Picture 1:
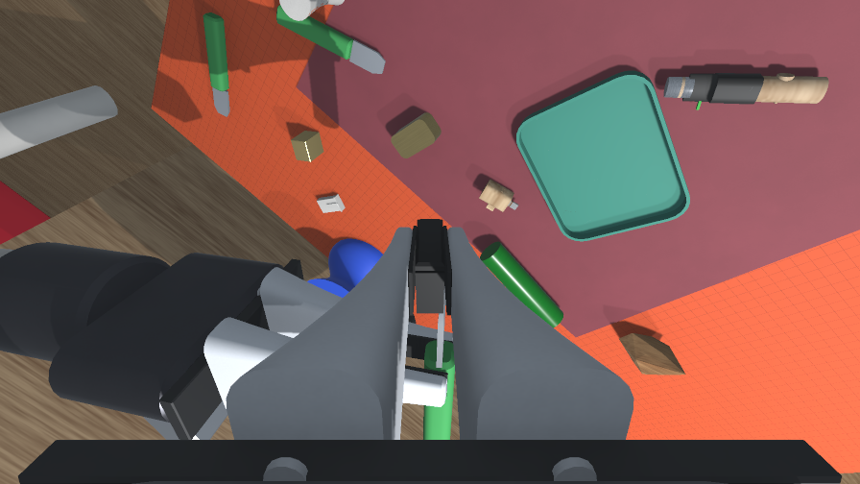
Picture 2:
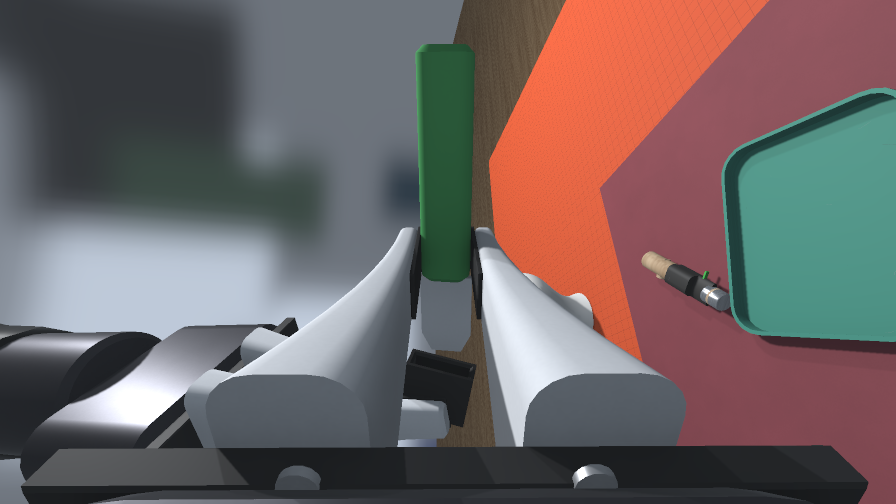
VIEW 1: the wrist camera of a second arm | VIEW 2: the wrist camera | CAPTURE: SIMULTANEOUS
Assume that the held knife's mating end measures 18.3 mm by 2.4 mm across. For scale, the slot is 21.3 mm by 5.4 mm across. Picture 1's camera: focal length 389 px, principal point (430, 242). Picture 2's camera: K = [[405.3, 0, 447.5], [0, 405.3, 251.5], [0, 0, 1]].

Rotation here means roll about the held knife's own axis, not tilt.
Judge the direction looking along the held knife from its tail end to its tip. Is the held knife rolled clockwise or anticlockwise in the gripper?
clockwise

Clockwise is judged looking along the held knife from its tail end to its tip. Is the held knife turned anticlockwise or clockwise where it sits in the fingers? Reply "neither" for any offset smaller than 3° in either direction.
clockwise
